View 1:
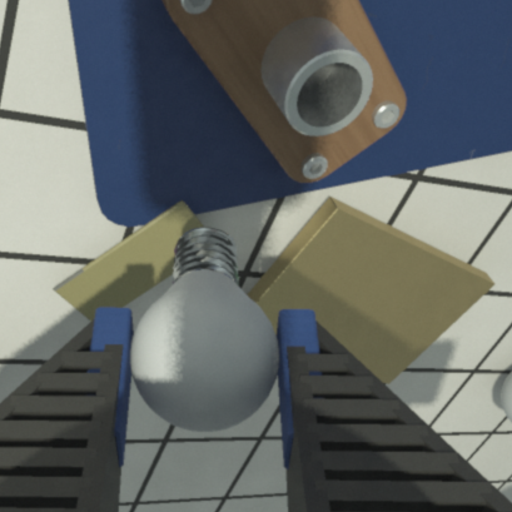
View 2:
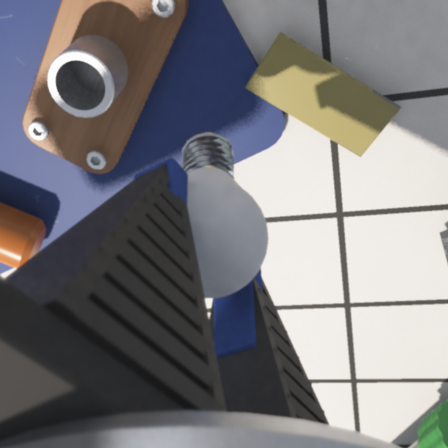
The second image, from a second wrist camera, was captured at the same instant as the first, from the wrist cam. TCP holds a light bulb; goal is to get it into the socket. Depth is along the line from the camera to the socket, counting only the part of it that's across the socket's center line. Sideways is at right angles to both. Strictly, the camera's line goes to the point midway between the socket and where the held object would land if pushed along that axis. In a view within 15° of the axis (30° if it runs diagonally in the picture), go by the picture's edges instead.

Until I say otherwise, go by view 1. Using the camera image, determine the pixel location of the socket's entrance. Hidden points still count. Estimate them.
(329, 95)
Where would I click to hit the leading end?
(205, 250)
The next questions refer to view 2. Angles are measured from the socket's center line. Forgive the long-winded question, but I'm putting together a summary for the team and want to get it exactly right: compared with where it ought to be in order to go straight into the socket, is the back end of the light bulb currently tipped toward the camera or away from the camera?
Away
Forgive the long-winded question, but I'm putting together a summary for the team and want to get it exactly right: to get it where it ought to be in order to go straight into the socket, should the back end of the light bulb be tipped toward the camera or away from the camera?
Toward
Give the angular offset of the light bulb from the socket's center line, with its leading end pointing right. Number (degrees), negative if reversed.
-15
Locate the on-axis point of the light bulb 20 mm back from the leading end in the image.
(207, 214)
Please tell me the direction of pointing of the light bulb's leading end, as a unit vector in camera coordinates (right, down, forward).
[0.02, -0.75, 0.66]
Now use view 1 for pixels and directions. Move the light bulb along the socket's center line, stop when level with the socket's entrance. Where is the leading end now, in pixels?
(192, 221)
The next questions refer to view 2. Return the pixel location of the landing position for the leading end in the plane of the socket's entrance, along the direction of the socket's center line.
(213, 135)
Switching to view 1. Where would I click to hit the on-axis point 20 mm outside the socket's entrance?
(377, 158)
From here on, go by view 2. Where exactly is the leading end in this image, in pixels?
(207, 151)
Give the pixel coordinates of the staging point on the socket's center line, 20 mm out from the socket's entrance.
(49, 118)
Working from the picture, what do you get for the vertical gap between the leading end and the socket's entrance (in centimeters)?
0.9
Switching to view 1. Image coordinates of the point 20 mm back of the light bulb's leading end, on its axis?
(205, 328)
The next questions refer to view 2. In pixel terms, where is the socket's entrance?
(80, 85)
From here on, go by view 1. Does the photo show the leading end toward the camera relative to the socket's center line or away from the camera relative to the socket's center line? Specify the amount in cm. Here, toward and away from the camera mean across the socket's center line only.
0.8 cm away
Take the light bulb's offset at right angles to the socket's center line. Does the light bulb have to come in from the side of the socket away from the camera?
Yes
